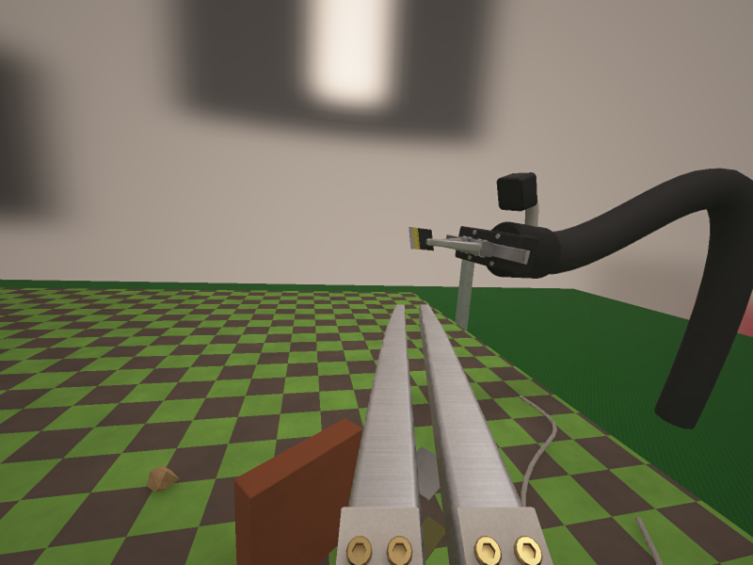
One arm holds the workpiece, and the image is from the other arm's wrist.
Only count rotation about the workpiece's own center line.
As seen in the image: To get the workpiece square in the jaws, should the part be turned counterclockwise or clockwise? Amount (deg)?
clockwise, 26°
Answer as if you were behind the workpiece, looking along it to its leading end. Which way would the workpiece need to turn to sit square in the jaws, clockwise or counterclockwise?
counterclockwise
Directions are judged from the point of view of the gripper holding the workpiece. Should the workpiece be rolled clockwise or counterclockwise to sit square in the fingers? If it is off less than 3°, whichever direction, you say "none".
counterclockwise
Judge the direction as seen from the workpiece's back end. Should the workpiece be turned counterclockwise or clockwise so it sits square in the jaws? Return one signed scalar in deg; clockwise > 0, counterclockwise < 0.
-26
